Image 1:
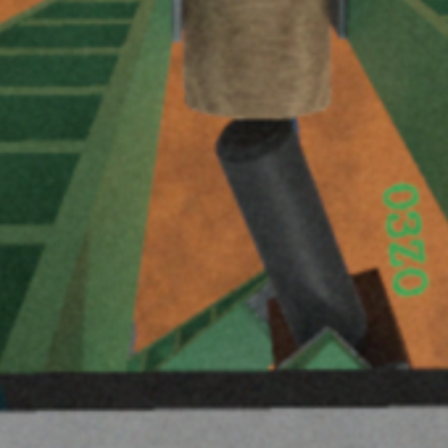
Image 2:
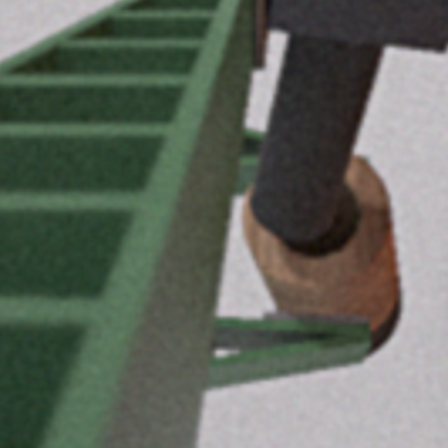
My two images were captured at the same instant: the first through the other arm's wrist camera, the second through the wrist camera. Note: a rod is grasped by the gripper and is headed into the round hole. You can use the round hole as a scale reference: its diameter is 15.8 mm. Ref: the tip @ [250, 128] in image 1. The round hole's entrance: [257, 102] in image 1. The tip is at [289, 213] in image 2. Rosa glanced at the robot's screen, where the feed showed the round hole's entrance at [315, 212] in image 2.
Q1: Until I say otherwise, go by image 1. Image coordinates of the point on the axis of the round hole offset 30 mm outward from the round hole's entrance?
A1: [258, 261]
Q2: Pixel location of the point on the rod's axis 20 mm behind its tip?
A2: [285, 214]
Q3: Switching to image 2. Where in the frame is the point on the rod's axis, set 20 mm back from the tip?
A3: [311, 131]
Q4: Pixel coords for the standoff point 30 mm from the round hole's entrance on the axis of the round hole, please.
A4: [294, 137]
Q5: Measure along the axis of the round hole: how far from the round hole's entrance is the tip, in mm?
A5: 3.9 mm
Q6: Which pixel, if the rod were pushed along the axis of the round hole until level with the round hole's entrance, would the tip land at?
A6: [292, 221]
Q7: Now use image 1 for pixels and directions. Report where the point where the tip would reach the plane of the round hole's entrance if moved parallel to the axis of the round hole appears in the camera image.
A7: [250, 107]
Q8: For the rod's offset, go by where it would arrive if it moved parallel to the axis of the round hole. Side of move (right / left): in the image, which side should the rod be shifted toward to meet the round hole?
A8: Right
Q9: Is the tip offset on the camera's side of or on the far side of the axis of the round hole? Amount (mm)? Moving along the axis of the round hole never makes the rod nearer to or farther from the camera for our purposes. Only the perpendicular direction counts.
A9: 4.2 mm to the camera's side
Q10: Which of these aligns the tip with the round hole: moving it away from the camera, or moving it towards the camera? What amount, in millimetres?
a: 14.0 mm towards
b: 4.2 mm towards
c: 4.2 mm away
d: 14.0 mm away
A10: c
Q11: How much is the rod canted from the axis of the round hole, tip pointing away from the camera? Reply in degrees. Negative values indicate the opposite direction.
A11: -19
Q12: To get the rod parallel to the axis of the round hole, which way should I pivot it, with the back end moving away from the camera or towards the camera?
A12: towards
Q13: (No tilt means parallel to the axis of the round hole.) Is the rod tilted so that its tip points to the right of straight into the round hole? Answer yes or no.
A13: no
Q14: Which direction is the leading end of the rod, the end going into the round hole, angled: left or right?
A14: left
